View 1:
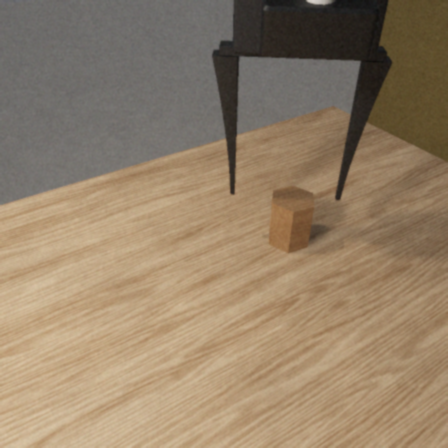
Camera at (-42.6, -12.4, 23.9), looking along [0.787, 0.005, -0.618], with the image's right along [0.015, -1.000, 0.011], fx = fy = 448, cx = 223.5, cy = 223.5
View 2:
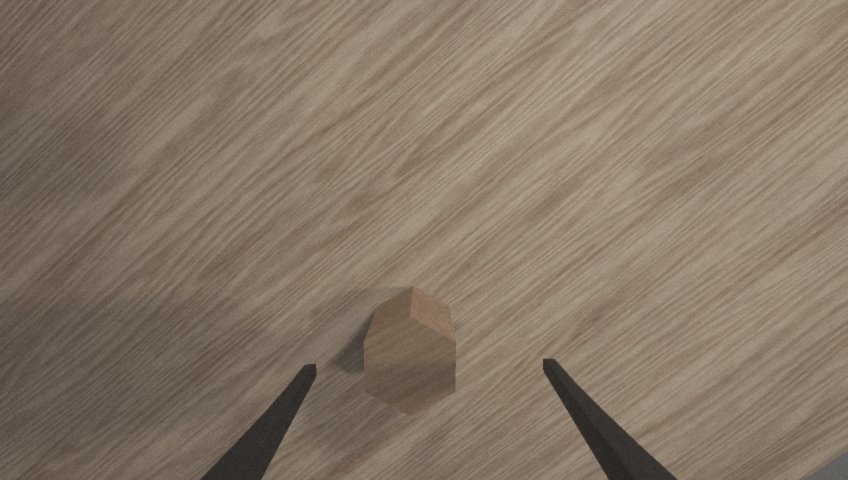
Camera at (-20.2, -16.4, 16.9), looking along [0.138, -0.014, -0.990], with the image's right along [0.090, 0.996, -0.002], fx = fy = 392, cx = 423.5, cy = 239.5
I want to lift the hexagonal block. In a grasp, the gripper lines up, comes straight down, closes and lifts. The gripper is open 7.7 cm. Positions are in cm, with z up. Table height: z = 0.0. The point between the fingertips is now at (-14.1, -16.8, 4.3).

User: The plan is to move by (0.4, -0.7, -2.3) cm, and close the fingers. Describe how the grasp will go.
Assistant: It's held firmly, and lifts cleanly.

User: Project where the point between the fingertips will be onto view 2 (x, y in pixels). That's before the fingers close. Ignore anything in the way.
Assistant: (412, 350)

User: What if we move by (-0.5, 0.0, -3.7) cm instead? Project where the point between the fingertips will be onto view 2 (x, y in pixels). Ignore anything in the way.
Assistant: (427, 316)

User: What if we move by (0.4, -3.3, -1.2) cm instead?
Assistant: (342, 370)

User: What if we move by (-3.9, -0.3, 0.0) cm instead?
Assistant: (410, 255)

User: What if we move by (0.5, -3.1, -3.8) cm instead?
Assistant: (357, 345)

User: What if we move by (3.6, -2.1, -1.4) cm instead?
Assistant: (383, 443)

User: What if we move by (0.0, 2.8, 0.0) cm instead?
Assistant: (512, 359)
